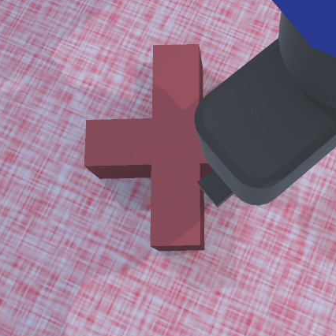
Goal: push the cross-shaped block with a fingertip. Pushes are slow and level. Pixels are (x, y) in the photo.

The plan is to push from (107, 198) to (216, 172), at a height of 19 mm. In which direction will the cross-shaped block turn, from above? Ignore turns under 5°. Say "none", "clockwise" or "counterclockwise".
counterclockwise

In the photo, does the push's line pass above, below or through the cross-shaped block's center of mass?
Below it

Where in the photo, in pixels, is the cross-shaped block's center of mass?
(179, 148)

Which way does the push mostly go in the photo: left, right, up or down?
right
